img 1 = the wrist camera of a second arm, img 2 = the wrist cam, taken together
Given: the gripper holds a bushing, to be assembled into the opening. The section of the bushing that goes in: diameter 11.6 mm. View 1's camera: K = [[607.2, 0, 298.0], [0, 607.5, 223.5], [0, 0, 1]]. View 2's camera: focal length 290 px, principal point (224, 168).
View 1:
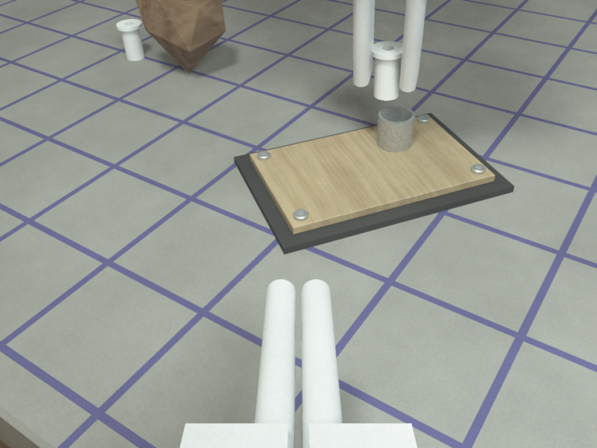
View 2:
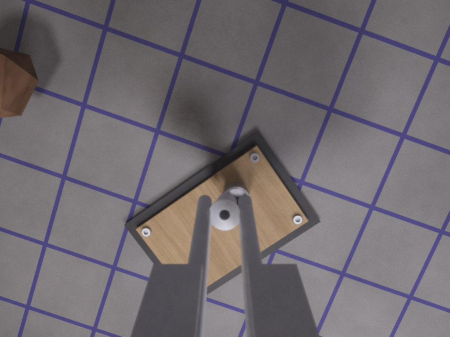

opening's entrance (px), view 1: (396, 114)
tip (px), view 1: (386, 94)
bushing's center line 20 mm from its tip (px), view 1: (388, 53)
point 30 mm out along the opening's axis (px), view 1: (401, 53)
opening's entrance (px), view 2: (236, 200)
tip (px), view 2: (226, 203)
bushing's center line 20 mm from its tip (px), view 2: (224, 213)
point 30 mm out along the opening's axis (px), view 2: (237, 215)
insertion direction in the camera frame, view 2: [0.02, -0.13, 0.99]
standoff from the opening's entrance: 9.2 mm
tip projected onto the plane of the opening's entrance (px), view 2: (226, 199)
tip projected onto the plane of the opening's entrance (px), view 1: (385, 112)
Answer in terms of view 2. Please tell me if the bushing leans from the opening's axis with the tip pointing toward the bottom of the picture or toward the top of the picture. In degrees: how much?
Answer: 0 degrees
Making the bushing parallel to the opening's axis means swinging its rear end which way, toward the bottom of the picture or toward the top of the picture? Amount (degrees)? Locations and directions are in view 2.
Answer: 0 degrees
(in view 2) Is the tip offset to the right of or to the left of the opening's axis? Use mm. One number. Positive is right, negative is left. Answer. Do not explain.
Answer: -5.6
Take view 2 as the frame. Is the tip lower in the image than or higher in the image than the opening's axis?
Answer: higher
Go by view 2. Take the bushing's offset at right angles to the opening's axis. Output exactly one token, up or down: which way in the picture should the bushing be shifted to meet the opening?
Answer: down
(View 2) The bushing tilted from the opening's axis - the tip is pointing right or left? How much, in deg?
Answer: right, 1 degree
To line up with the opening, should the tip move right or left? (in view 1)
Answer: right
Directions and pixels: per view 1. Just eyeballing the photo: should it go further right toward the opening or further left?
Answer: It should go further right.
